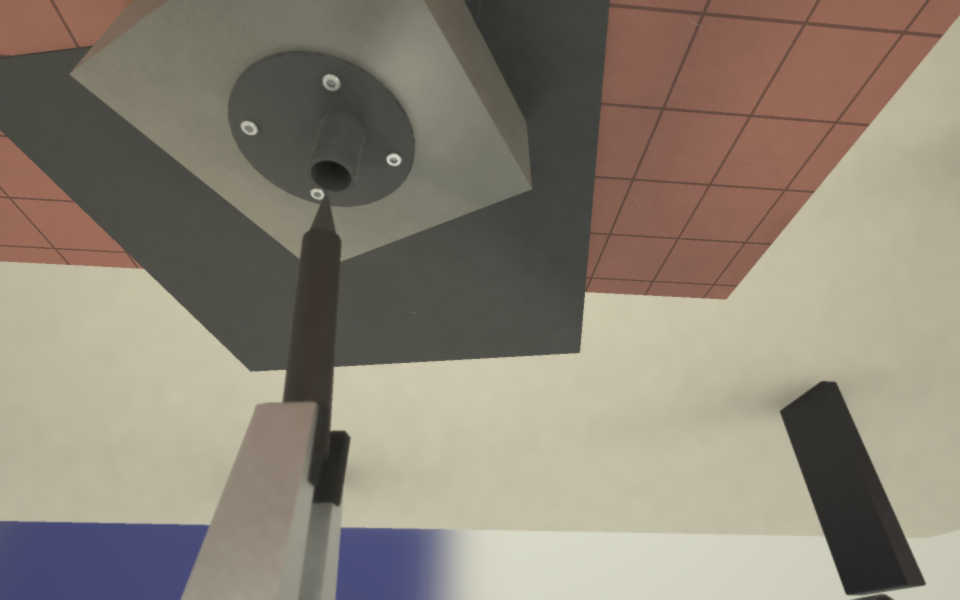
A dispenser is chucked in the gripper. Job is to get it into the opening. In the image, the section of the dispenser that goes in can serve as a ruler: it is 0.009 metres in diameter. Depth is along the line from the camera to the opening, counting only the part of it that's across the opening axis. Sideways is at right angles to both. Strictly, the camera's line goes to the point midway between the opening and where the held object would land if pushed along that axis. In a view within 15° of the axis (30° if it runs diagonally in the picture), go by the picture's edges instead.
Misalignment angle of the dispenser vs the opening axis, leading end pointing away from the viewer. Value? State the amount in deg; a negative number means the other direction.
4
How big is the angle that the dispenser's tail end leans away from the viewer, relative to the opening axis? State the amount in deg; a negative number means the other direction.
-4
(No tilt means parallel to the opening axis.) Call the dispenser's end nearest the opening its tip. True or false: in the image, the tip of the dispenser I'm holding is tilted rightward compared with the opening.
False
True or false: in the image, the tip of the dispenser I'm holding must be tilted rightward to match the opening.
True
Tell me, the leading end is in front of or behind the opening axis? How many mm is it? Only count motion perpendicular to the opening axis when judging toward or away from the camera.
in front, 1.8 mm
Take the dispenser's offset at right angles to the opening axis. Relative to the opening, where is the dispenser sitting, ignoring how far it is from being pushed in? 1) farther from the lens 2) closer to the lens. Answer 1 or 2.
2
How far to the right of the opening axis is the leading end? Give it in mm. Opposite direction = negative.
0.1
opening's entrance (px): [331, 176]
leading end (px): [325, 197]
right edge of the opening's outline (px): [350, 182]
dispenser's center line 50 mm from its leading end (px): [314, 323]
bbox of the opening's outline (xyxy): [310, 160, 351, 191]
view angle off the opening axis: 43 deg
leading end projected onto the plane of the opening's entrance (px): [332, 172]
